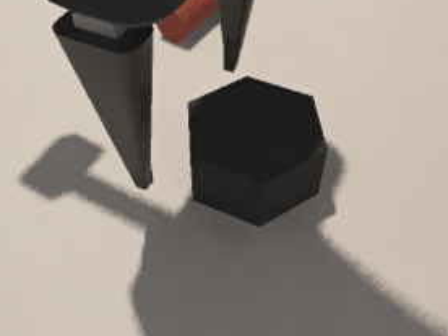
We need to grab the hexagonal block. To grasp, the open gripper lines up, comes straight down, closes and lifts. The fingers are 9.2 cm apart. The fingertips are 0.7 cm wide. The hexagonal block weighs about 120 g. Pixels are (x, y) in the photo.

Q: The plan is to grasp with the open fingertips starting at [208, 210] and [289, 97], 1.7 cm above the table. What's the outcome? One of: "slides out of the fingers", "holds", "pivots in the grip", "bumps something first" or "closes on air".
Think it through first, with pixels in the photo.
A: Way in: clear.
The fingers overlap it by 1.7 cm from their tips.
Width at the pads: 6.6 cm
Once gripped, the pads press on it head-on.
Weight: about 120 g
Center of mass: [252, 148], 0.1 cm horizontally from the middle of where it's gripped
The pads can hold that.
Answer: holds
